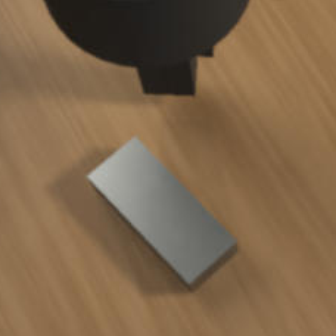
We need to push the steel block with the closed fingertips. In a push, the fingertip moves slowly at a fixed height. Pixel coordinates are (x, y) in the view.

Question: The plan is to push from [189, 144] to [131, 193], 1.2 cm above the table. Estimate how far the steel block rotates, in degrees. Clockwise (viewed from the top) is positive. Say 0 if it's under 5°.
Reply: -43
